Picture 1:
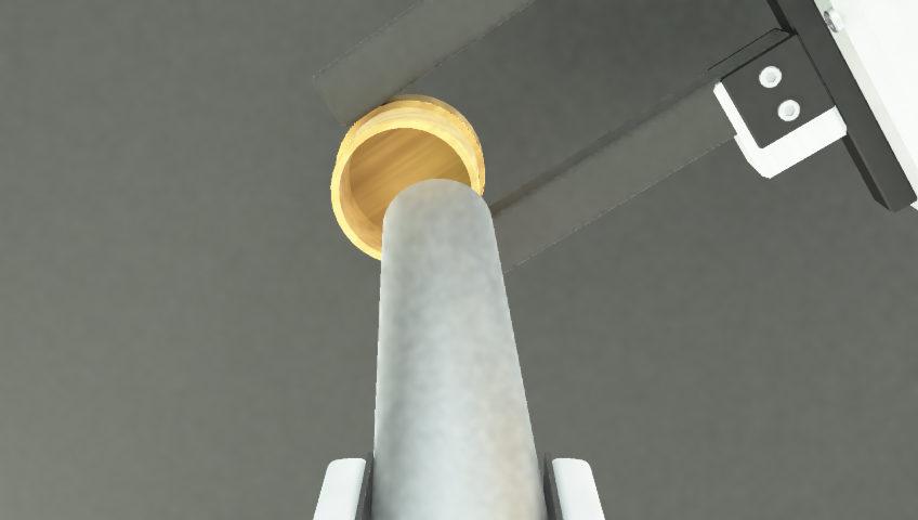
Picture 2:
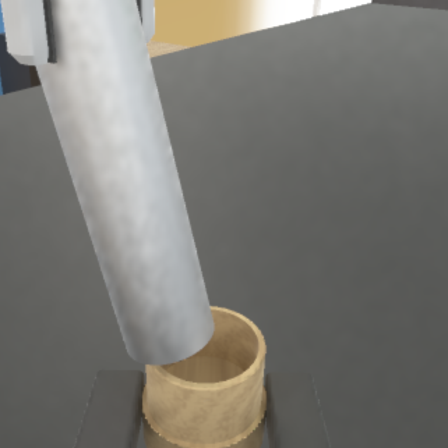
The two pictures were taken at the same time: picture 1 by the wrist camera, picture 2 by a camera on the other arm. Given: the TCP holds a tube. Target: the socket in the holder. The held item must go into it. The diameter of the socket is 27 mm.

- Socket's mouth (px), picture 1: [405, 194]
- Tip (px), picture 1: [437, 228]
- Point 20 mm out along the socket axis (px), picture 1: [399, 218]
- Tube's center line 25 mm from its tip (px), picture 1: [442, 296]
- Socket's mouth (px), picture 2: [205, 342]
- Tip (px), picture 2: [170, 334]
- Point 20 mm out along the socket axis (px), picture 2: [207, 277]
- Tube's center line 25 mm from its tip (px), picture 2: [145, 245]
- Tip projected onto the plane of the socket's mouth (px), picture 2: [170, 348]
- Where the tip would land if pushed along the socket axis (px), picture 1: [438, 223]
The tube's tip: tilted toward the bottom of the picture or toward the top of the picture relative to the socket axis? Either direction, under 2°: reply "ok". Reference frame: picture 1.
Up
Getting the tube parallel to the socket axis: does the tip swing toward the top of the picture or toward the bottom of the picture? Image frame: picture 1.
Down
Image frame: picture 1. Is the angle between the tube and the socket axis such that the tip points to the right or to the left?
Left
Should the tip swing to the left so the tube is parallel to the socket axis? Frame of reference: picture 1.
No
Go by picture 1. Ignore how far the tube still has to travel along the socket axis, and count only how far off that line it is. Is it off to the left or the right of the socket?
right
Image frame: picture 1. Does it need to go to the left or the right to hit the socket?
left
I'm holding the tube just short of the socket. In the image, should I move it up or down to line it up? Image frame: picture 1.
up
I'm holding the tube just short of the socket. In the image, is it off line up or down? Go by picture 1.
down
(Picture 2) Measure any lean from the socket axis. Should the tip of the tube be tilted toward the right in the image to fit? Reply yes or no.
no
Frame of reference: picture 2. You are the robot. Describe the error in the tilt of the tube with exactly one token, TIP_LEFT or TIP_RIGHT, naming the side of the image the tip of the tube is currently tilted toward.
TIP_RIGHT
